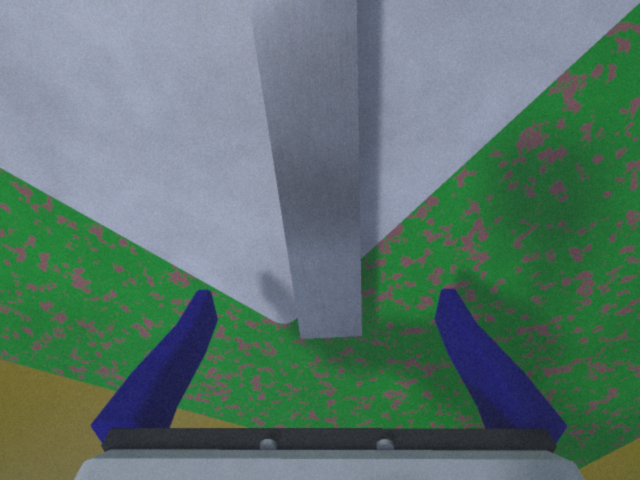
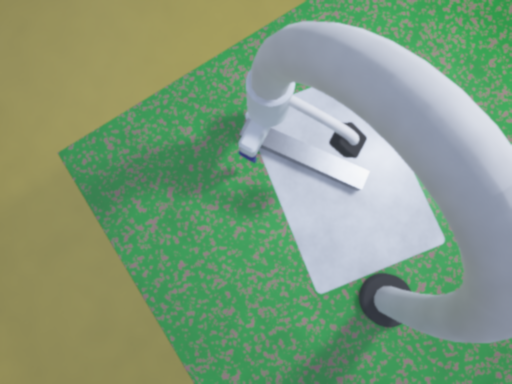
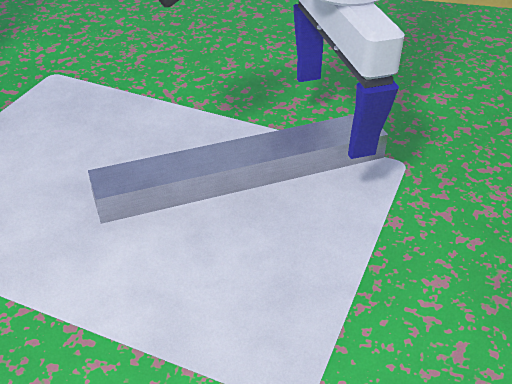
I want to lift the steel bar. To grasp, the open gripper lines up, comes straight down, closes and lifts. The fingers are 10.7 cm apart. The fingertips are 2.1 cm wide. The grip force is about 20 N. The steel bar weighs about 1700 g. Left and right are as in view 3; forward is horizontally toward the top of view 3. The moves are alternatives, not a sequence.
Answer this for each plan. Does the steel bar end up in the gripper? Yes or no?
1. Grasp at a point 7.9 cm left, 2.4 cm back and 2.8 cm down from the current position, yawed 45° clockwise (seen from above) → No
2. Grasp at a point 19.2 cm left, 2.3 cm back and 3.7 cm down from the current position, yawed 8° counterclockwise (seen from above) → No
